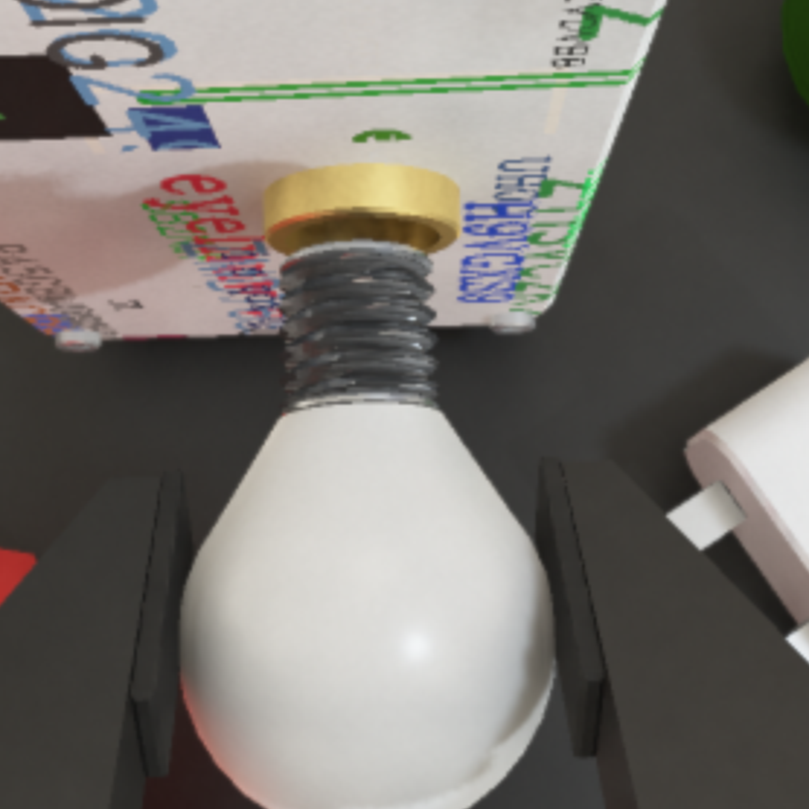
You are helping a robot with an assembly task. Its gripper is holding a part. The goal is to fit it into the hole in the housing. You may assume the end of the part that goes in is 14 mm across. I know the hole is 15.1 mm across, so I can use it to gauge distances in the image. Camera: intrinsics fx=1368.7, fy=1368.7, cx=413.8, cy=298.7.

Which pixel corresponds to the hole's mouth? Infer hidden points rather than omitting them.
[363, 240]
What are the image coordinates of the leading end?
[355, 262]
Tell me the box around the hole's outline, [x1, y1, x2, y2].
[285, 217, 439, 260]
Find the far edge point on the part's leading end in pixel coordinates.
[356, 284]
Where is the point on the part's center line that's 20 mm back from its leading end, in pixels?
[363, 489]
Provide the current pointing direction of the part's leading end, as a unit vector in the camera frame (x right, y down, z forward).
[-0.04, -0.96, 0.27]
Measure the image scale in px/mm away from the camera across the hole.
2.8
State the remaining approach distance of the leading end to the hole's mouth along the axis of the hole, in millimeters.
5 mm
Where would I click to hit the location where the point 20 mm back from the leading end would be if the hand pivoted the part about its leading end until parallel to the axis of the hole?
[362, 490]
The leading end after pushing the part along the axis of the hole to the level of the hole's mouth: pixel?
[354, 203]
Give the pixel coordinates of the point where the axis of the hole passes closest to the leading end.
[364, 294]
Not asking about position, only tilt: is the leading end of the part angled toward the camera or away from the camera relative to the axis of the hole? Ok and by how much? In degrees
2° away
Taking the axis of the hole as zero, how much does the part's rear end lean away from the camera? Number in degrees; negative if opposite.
-2
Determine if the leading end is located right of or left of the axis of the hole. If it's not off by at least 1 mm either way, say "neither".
neither
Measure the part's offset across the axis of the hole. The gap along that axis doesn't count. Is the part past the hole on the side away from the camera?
No
